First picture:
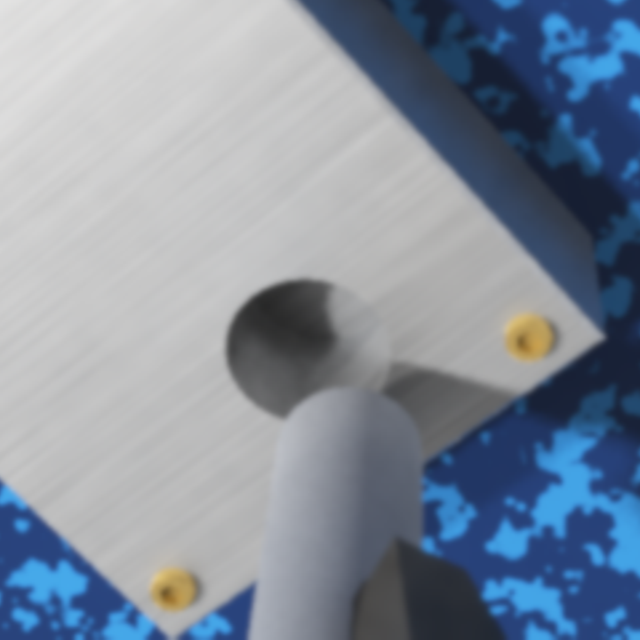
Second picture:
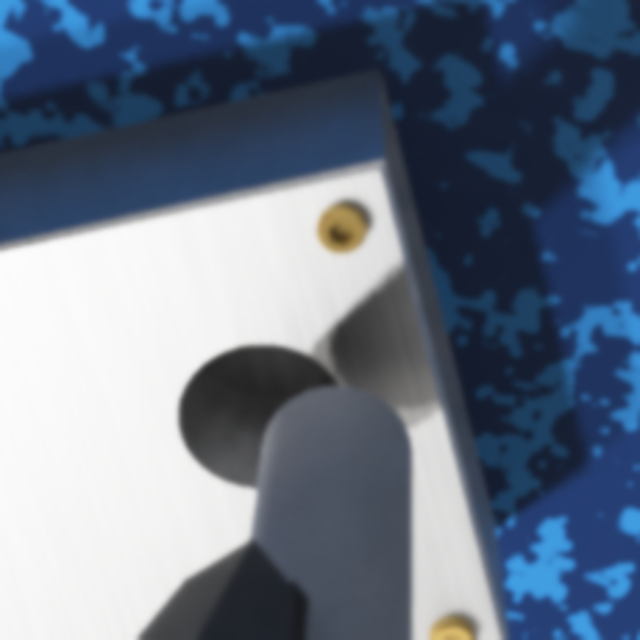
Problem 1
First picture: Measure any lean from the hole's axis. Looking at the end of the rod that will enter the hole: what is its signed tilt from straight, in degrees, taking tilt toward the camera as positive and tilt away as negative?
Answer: -4°
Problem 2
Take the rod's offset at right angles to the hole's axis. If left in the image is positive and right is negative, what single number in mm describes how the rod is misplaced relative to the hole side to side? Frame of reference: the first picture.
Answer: -5.6 mm
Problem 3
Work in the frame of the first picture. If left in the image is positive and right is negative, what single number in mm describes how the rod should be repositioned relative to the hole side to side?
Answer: +5.6 mm
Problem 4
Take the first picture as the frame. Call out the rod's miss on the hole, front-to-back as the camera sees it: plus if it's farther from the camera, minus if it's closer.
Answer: +5.2 mm
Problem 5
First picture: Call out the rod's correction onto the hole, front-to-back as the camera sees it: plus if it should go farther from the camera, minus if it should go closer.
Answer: -5.2 mm
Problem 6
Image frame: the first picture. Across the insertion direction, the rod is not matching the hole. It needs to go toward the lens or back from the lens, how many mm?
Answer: Toward the lens, 5.2 mm.
